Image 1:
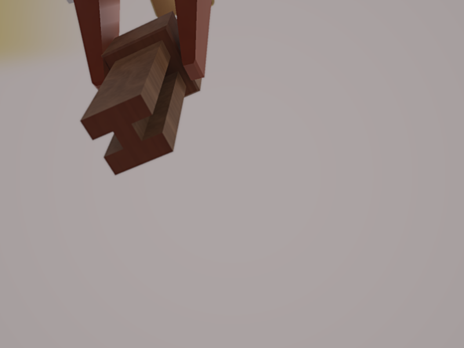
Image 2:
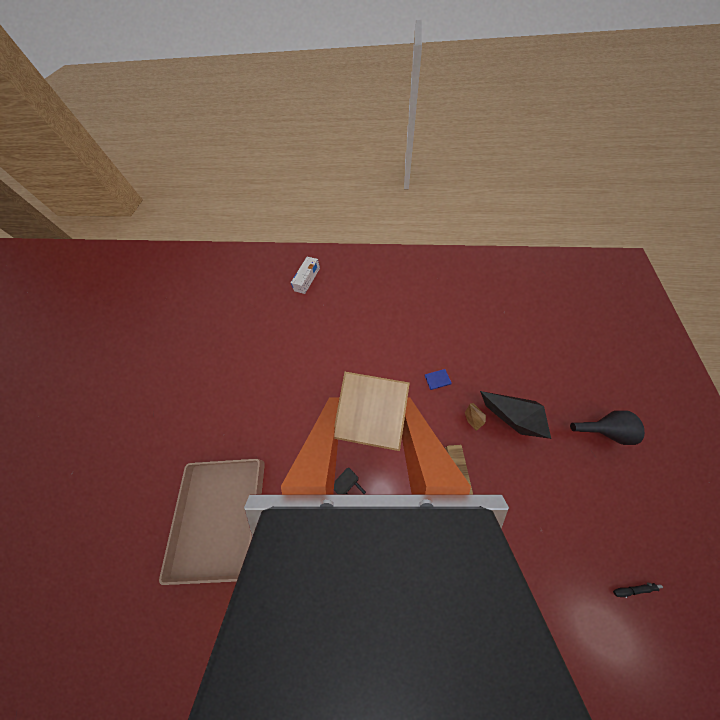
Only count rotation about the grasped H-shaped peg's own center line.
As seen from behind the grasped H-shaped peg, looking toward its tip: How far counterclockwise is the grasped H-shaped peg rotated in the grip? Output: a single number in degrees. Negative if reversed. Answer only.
-10

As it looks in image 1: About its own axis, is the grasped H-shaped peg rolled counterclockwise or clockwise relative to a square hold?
counterclockwise

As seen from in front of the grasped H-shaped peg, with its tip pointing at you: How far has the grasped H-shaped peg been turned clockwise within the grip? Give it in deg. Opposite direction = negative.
-10
